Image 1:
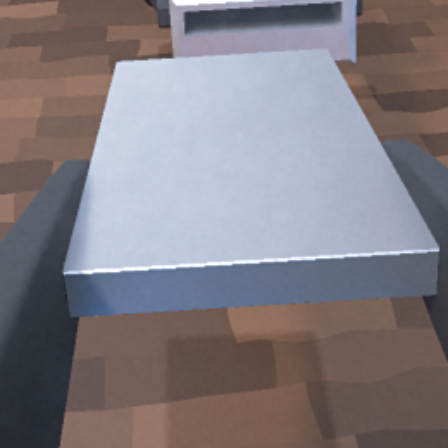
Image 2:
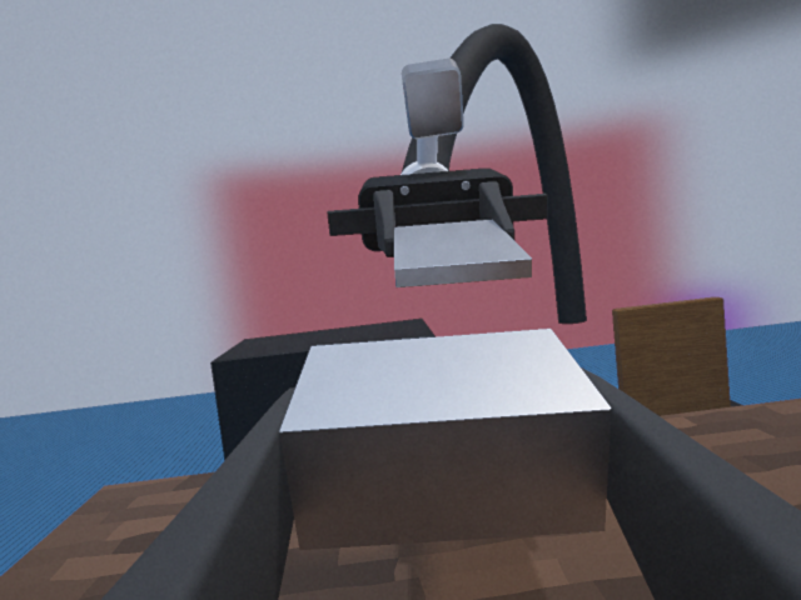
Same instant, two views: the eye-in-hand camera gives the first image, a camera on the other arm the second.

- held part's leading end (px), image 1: (222, 69)
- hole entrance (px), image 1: (262, 18)
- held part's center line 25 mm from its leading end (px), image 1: (229, 115)
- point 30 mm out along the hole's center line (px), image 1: (274, 52)
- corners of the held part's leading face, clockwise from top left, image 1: (117, 61), (326, 48), (327, 76), (119, 89)
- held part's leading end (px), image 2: (463, 273)
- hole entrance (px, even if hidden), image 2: (433, 365)
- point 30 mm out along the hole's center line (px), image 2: (426, 321)
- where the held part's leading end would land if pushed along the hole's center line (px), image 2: (492, 337)
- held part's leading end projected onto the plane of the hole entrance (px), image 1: (213, 1)

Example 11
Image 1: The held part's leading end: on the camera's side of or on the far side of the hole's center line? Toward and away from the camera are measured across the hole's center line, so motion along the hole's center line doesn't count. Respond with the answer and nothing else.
camera's side

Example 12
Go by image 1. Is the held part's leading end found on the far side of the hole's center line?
no

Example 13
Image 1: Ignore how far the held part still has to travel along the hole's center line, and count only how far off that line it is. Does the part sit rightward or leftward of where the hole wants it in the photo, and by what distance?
Leftward, 13 mm

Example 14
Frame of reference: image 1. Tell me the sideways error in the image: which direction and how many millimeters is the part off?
Left, 13 mm

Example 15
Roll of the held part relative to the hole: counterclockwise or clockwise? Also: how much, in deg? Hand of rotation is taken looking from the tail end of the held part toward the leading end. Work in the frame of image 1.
0 deg

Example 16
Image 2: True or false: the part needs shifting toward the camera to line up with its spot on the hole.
False

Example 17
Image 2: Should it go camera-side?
No.
